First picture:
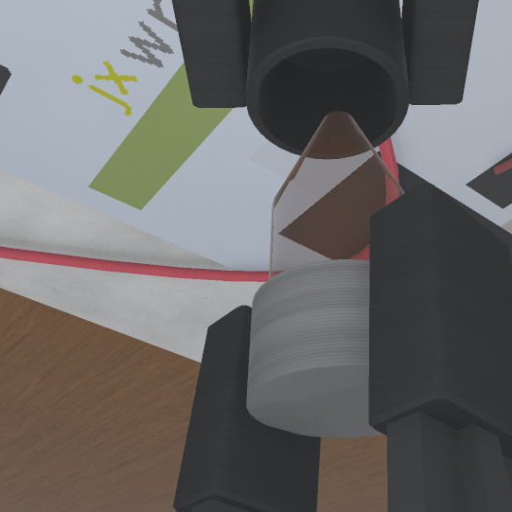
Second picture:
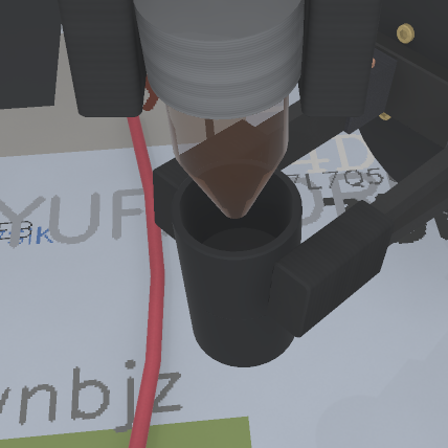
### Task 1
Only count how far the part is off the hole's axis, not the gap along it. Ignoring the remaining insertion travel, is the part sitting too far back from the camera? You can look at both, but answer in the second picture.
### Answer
No.
